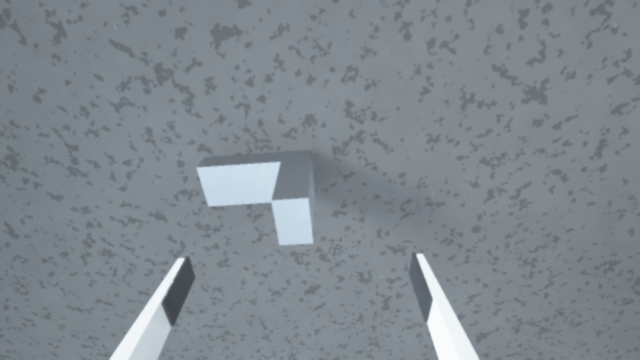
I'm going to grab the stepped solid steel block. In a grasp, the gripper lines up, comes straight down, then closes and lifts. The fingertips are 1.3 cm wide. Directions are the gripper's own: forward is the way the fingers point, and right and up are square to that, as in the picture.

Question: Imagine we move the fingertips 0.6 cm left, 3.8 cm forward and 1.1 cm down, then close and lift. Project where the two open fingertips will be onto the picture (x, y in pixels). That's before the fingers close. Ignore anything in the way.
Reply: (209, 230) and (378, 227)

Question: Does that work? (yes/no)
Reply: no

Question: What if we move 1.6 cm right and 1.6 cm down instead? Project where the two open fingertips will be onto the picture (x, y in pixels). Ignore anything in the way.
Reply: (235, 291) and (441, 287)
